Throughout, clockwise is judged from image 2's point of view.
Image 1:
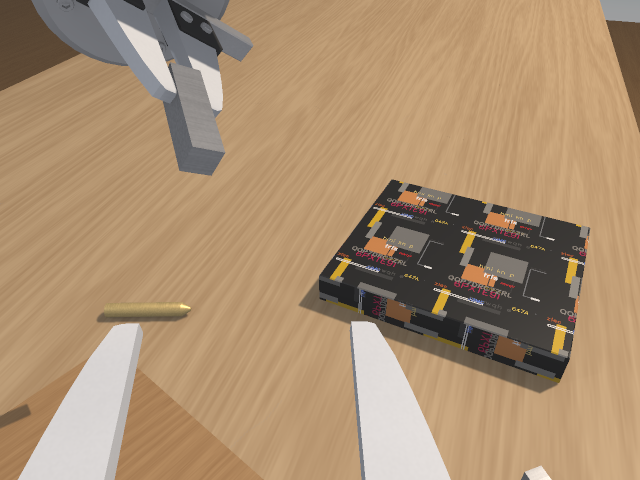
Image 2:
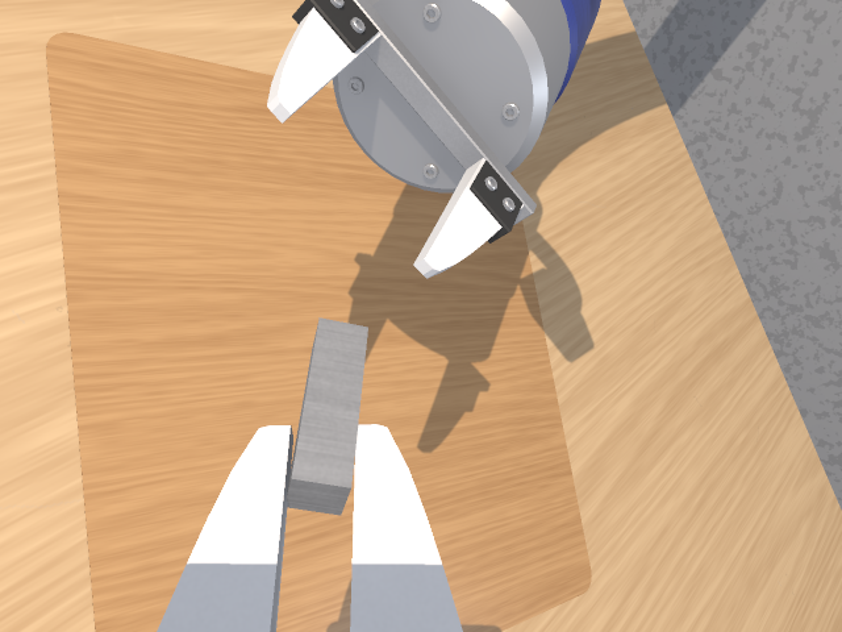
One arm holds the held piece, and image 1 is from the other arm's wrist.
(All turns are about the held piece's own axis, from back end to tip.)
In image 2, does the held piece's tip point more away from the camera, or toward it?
away

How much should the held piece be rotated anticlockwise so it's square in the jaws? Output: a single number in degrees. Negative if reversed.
13
